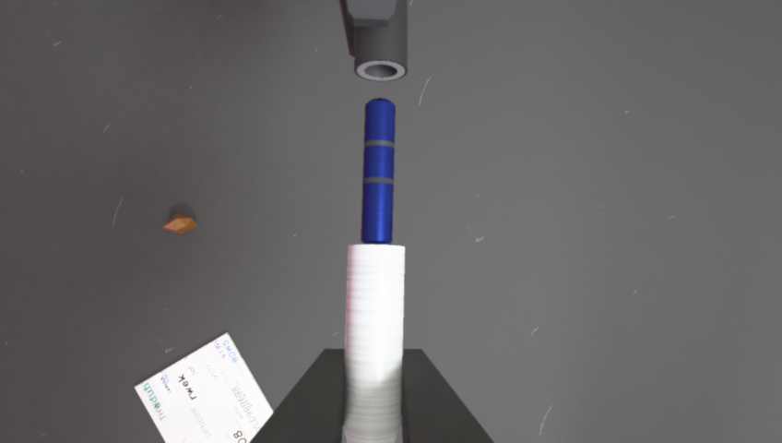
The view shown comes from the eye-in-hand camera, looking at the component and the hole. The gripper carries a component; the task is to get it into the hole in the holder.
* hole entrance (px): [380, 71]
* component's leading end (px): [380, 101]
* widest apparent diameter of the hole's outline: 33 px
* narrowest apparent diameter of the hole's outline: 14 px
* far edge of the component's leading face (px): [380, 105]
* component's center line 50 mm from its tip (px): [373, 347]
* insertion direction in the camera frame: [0.01, -0.99, 0.11]
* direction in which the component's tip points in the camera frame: [0.02, -0.99, 0.10]
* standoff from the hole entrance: 7.6 mm
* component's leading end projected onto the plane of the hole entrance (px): [380, 66]
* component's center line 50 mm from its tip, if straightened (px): [377, 348]

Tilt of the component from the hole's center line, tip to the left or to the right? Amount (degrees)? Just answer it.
right, 1 degree

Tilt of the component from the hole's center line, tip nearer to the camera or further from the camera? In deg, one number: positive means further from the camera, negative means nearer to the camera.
0

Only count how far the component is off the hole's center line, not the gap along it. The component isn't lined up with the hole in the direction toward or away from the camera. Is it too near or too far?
Too near

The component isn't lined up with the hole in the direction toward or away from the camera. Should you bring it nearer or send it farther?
Farther
